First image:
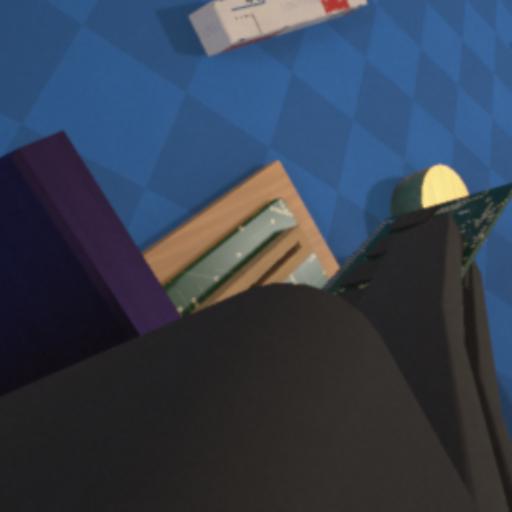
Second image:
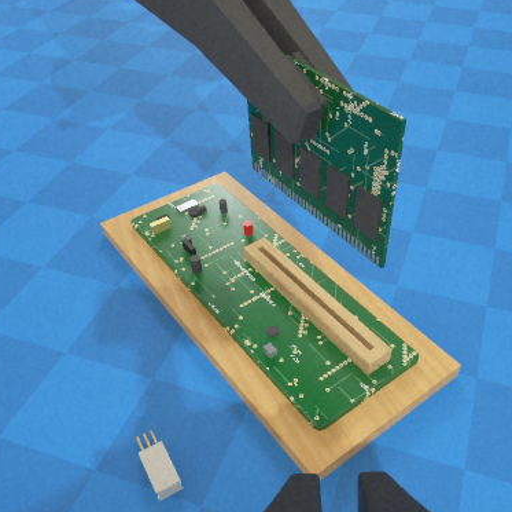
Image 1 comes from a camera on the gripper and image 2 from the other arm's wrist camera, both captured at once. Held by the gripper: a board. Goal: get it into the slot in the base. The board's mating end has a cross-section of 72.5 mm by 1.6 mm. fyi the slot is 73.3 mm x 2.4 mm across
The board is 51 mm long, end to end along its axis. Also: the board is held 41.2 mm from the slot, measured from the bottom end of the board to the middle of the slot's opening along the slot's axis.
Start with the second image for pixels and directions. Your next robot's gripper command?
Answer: It's lined up and straight, so push it straight in.
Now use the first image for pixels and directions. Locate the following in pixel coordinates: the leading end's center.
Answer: (325, 286)
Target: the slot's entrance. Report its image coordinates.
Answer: (233, 307)
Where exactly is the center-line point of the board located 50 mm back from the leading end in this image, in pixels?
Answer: (470, 253)
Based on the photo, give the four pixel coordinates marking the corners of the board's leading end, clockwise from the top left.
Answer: (381, 221), (383, 225), (248, 377), (244, 371)
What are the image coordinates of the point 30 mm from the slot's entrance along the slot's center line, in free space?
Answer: (298, 292)
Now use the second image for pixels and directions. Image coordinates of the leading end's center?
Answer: (312, 213)
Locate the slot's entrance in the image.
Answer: (311, 293)
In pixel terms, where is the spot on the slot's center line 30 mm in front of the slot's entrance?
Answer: (311, 237)
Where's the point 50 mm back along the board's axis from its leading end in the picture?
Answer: (314, 74)
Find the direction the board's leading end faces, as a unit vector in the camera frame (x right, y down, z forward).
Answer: [0.00, 0.69, 0.73]
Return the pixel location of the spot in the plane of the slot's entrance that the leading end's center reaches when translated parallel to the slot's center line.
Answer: (310, 293)
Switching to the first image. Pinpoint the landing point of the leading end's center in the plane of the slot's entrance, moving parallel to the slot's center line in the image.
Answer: (233, 307)
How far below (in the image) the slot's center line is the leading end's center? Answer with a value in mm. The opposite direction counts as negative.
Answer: +0.1
